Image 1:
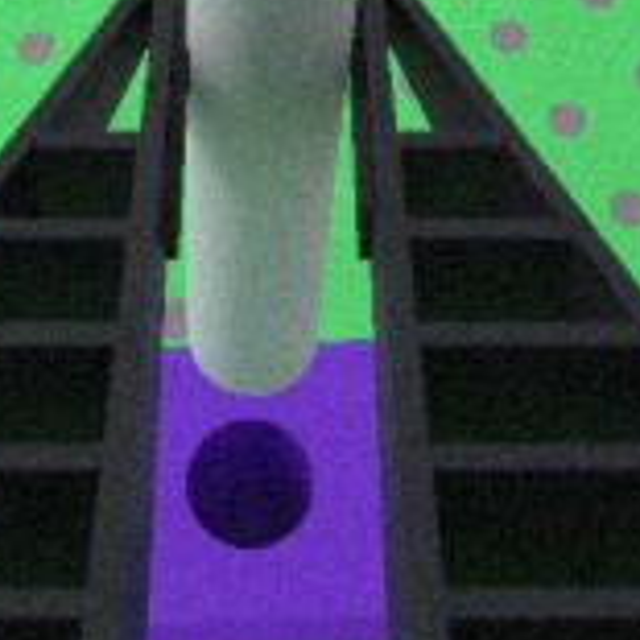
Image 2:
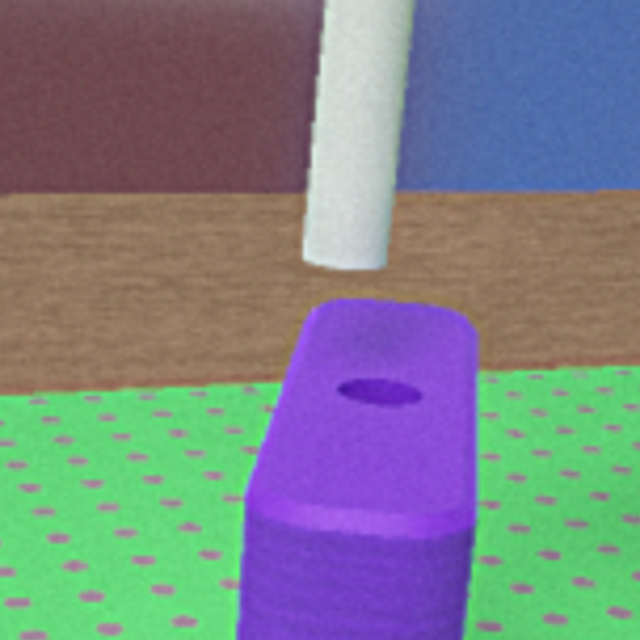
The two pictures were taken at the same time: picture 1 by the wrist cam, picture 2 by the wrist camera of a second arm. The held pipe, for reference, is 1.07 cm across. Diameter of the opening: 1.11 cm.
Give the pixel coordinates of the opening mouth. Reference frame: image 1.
(250, 482)
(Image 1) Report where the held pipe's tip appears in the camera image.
(253, 330)
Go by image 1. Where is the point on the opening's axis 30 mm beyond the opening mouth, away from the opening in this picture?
(246, 334)
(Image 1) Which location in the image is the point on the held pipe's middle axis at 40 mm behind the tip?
(267, 88)
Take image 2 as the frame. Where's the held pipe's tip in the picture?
(344, 259)
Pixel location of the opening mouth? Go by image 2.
(380, 392)
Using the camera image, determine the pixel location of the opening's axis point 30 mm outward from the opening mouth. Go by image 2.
(401, 161)
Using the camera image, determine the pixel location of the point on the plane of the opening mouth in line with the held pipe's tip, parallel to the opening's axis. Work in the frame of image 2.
(333, 386)
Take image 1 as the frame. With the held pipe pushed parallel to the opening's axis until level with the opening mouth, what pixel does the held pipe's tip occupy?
(255, 412)
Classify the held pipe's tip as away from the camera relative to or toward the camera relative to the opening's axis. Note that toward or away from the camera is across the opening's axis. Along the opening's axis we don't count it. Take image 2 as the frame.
away
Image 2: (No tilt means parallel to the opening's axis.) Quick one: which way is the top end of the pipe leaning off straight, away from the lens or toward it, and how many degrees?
Away from the lens, 2°
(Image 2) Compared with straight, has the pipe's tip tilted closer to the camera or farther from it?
Closer to the camera.
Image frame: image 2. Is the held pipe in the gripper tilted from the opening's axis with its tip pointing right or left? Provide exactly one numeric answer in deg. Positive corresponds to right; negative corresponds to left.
-1
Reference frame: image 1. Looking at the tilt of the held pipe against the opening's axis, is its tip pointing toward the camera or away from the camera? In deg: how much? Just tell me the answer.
away, 1°
